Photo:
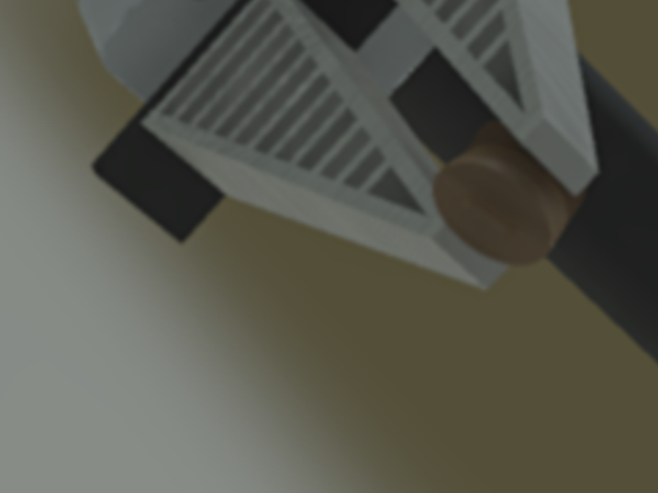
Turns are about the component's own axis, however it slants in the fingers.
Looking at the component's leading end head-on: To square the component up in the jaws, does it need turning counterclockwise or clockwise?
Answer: clockwise
